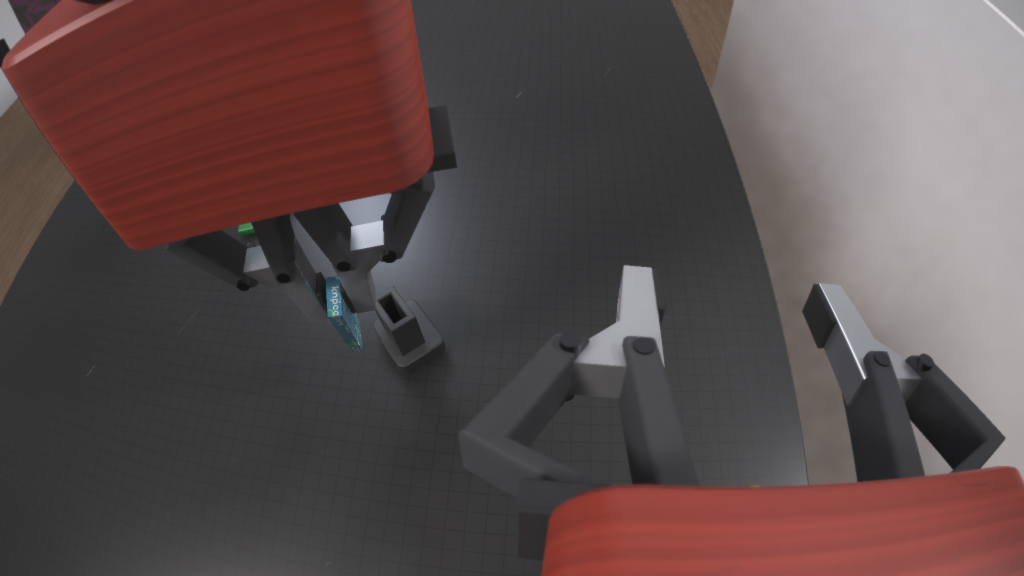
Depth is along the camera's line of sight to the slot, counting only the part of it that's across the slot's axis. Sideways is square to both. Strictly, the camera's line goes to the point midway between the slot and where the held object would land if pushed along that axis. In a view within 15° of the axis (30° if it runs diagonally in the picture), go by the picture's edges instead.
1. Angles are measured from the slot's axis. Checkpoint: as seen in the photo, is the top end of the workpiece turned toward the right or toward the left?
right

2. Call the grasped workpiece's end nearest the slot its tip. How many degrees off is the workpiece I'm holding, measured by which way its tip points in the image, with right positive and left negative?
-2°

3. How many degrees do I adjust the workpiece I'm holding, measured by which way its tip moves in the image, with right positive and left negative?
2°

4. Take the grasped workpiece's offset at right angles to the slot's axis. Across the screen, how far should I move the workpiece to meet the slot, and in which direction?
22 mm to the right

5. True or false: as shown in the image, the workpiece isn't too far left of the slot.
False

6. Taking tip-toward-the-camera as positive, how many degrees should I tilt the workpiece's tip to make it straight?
19 degrees

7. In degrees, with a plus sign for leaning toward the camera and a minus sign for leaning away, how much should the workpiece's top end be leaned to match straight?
-19°

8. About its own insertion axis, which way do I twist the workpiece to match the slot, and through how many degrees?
Counterclockwise, through 26 degrees.

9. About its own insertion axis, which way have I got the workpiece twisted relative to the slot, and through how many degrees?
Clockwise, through 26 degrees.

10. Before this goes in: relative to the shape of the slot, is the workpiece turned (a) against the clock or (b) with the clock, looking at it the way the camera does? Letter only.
b

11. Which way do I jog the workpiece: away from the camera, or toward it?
away

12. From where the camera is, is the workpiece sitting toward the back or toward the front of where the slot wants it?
front
